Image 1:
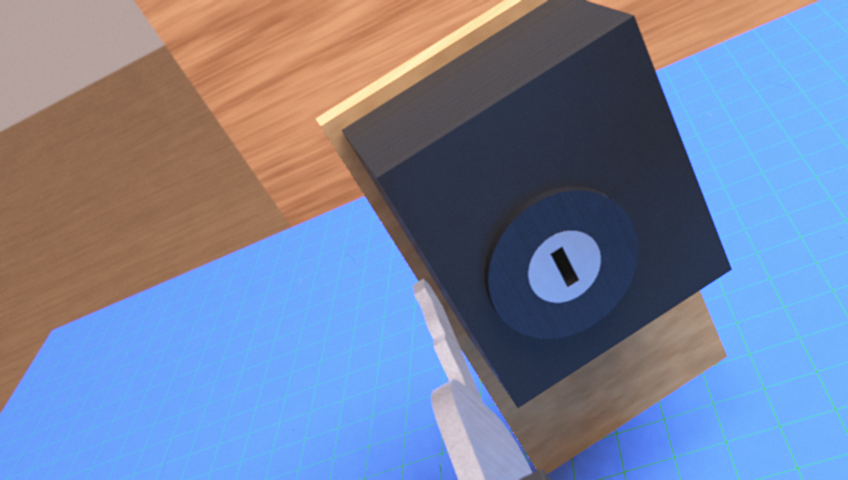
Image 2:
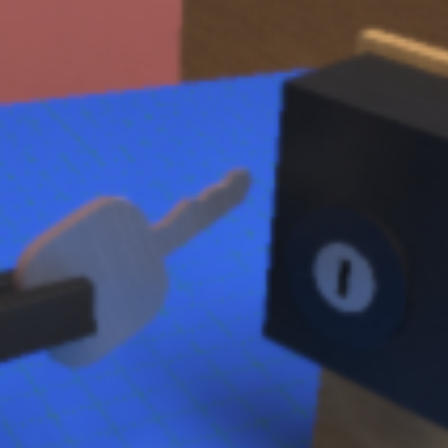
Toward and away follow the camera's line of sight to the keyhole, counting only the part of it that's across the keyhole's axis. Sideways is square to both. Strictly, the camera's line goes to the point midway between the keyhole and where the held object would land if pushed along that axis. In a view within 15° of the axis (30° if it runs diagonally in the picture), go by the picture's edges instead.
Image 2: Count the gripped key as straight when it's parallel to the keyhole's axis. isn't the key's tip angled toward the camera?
yes
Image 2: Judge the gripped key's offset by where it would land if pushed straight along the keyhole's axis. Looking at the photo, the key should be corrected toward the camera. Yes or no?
Yes
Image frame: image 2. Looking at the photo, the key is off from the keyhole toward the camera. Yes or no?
No
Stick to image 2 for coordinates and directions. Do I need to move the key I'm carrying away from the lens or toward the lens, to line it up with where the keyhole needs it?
I need to move it toward the lens.
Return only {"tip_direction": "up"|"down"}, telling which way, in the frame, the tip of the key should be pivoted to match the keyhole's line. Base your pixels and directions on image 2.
{"tip_direction": "down"}
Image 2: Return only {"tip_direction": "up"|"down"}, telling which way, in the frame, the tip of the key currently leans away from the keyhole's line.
{"tip_direction": "up"}
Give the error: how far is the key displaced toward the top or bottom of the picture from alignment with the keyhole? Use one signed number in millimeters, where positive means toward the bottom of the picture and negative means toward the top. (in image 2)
-25.2 mm
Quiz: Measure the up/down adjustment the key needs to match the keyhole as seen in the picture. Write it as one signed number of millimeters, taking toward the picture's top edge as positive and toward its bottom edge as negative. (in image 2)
-25.2 mm
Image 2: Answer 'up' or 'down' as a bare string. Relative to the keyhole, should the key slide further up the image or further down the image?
down
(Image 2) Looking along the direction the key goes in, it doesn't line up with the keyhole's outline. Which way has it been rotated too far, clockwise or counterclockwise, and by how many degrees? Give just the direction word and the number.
counterclockwise 6
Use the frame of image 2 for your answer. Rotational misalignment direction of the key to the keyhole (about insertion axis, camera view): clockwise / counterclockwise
counterclockwise
